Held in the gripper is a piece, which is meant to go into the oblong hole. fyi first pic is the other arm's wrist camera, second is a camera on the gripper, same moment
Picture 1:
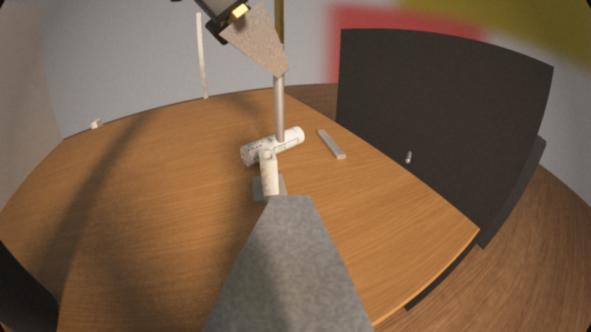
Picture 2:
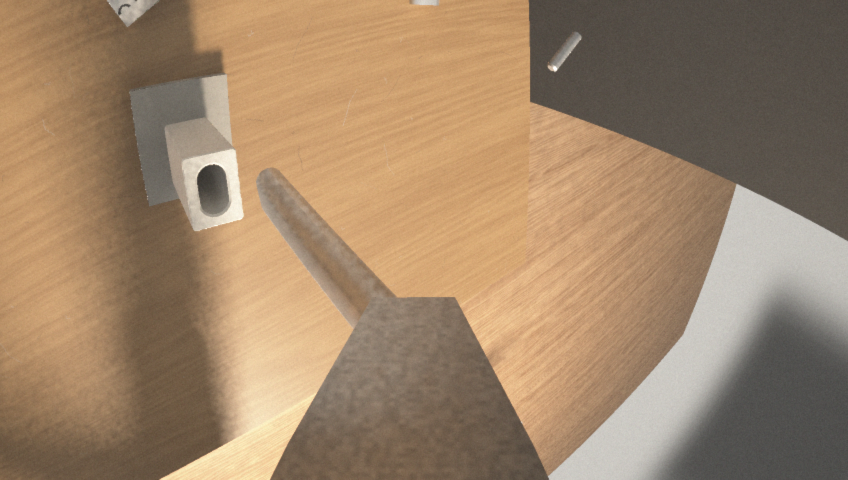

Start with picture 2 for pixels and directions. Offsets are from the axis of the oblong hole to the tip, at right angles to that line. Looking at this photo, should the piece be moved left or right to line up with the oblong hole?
It should be moved left.
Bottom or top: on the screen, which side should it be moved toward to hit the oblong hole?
bottom
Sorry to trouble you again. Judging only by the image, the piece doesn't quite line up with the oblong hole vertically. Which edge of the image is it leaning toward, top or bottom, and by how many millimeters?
Top, 1 mm
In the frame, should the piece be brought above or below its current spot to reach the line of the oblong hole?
Below
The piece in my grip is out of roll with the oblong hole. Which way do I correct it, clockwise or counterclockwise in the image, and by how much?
Clockwise, by 7.7°.
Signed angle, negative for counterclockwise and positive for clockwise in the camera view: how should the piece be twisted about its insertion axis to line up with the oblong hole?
7.7°
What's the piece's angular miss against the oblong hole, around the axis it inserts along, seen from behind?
7.7 degrees counterclockwise
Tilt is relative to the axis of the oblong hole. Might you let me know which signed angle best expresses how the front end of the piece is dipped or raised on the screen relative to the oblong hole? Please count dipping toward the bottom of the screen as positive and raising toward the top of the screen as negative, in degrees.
-3.9°
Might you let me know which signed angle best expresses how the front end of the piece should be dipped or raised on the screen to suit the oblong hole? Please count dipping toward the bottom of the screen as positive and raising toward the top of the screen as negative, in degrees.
+3.9°
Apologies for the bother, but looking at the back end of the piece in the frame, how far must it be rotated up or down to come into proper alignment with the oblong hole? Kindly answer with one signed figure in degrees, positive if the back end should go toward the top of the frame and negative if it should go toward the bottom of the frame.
+3.9°
